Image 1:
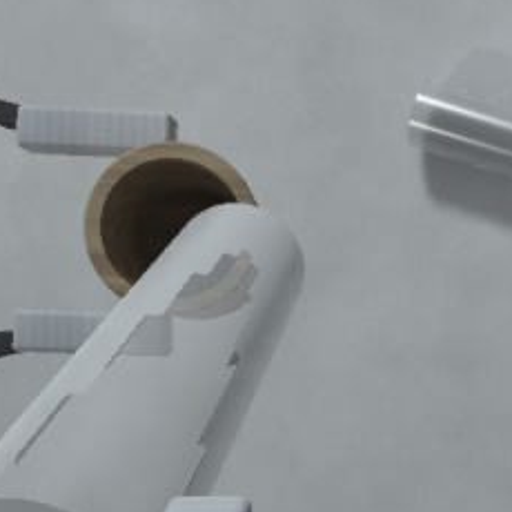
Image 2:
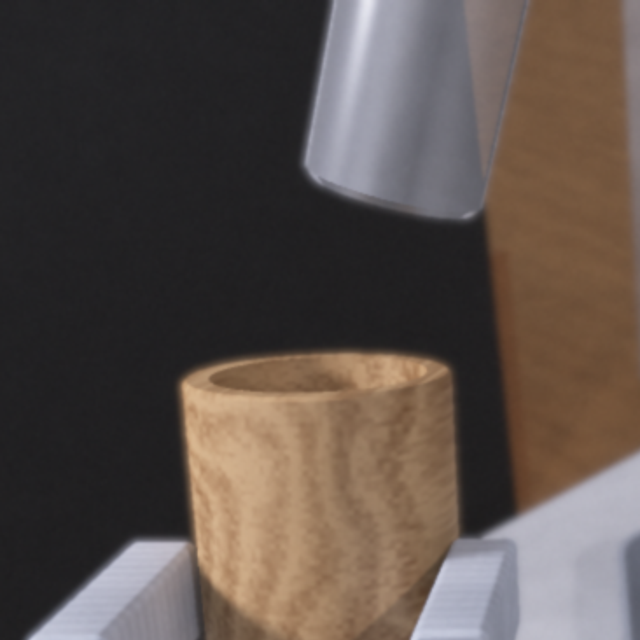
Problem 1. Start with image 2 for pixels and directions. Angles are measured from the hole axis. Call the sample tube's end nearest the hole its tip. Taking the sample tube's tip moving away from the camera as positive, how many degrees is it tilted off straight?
8°
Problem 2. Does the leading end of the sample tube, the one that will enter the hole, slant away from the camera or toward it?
away
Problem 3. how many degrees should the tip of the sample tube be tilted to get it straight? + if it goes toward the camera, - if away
+8°
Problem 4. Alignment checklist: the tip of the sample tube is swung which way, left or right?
left
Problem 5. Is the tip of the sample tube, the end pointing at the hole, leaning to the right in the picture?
No
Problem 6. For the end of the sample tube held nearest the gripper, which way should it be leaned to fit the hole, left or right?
left
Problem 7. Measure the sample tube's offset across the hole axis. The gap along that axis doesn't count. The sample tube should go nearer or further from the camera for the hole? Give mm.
Nearer, 9.6 mm.
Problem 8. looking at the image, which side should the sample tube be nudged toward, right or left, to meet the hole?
left
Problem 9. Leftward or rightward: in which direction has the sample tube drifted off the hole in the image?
Rightward
